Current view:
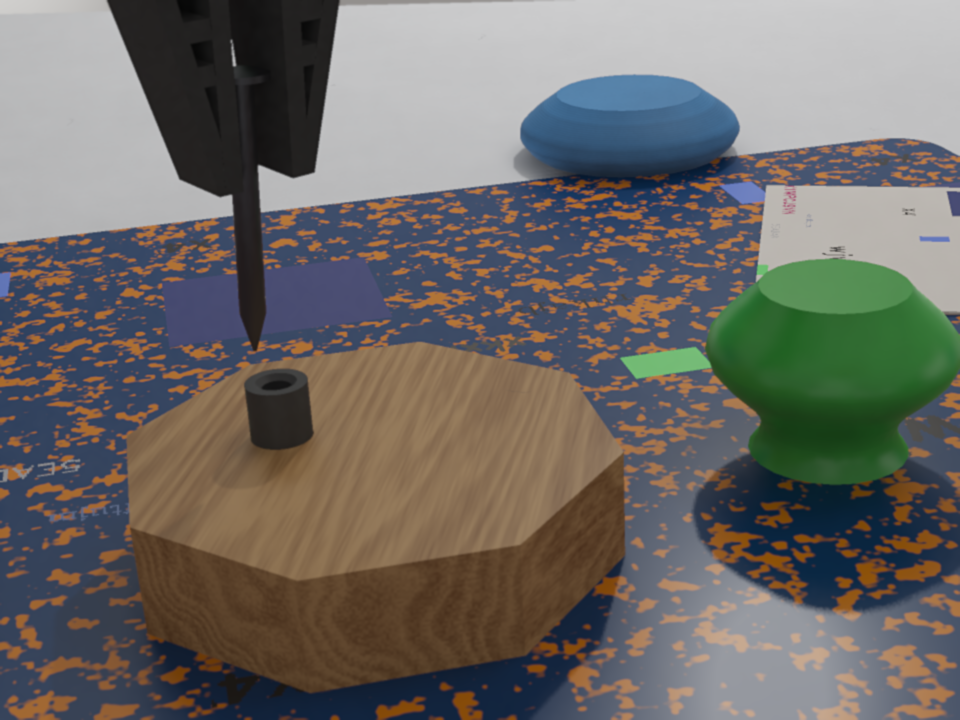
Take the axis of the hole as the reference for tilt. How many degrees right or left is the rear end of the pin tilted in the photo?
3° right.
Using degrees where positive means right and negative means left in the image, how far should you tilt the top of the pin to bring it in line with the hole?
-3°
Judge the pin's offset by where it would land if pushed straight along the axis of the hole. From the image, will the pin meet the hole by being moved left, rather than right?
No
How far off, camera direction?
1 mm too close to the camera.
